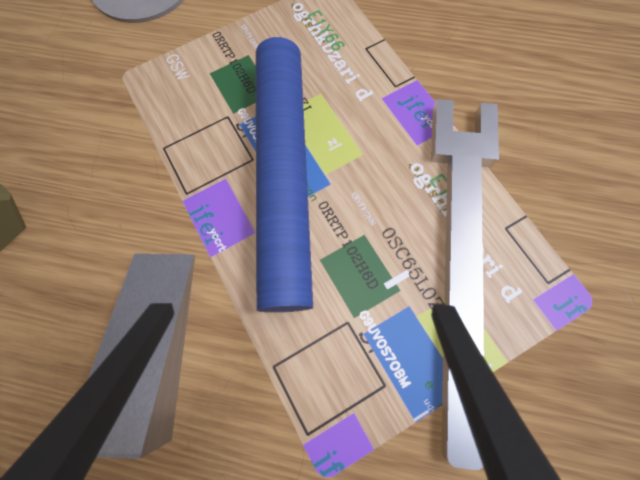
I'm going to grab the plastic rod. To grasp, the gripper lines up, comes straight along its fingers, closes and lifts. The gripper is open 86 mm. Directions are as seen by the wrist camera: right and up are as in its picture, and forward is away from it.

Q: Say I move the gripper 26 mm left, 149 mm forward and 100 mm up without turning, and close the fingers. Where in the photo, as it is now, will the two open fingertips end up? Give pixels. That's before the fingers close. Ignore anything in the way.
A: (220, 137) and (334, 136)

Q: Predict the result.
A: It's held firmly, and lifts cleanly.

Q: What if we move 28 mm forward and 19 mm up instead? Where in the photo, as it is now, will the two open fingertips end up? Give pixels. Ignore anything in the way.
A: (201, 248) and (410, 248)

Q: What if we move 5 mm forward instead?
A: (179, 305) and (427, 306)
